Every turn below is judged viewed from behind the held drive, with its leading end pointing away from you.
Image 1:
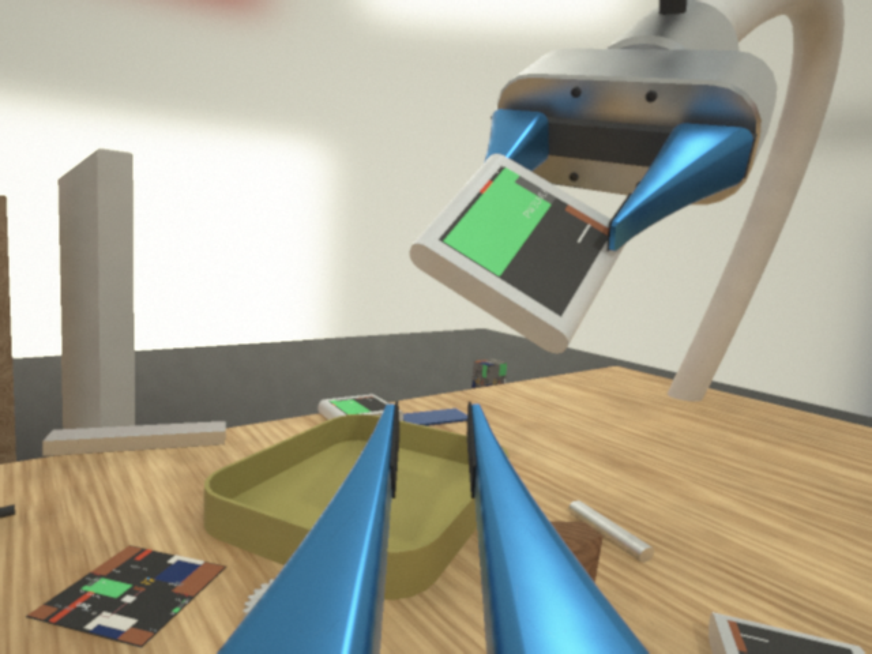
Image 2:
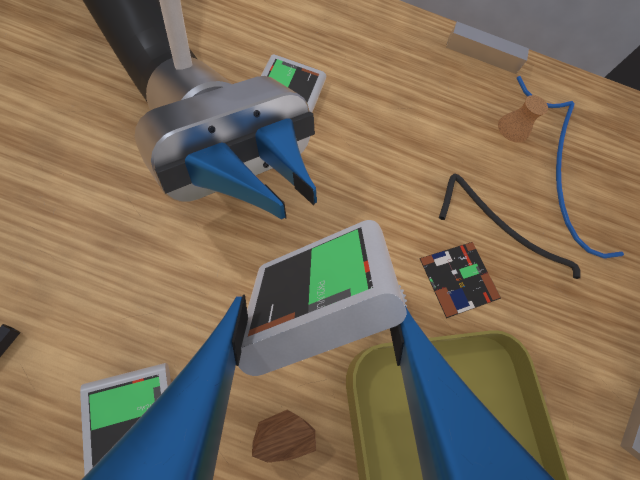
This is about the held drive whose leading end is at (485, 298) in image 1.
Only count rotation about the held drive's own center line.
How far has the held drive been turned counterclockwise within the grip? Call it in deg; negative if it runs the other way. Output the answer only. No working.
26
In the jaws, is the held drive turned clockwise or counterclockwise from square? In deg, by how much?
26° counterclockwise
